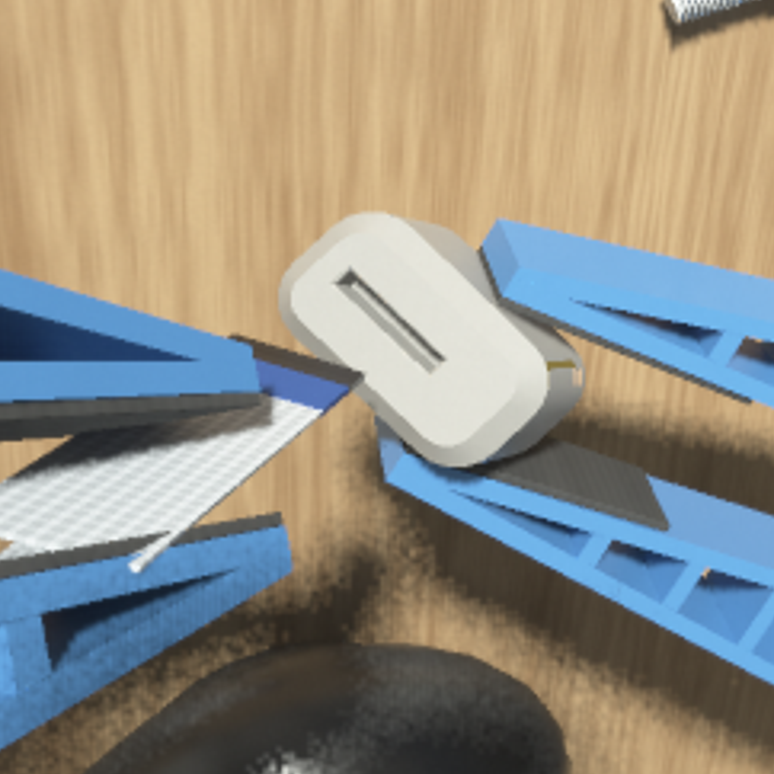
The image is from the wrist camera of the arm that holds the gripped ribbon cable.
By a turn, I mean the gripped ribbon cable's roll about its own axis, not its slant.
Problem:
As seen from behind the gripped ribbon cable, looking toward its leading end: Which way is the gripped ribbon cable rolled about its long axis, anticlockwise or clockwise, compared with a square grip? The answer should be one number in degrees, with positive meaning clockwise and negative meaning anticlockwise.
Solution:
+30
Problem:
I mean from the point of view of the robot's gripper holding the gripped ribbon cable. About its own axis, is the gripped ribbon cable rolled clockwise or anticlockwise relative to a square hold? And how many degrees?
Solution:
30° clockwise
